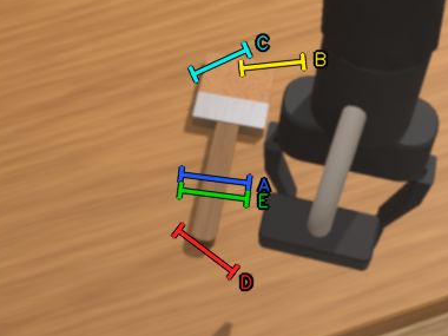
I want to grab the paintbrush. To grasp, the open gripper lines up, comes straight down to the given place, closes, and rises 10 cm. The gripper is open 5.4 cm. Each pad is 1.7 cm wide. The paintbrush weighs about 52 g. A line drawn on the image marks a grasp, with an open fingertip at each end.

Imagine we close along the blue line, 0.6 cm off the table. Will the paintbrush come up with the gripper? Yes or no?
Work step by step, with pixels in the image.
Open fingertips: (181, 174) and (248, 183)
Way in: clear.
The fingers overlap it by 0.6 cm from their tips.
Width at the pads: 1.8 cm
Once gripped, the pads press on it head-on.
Weight: about 52 g
Center of mass: (228, 124), 5.5 cm horizontally from the middle of where it's gripped
The pads can hold that.
Answer: Yes
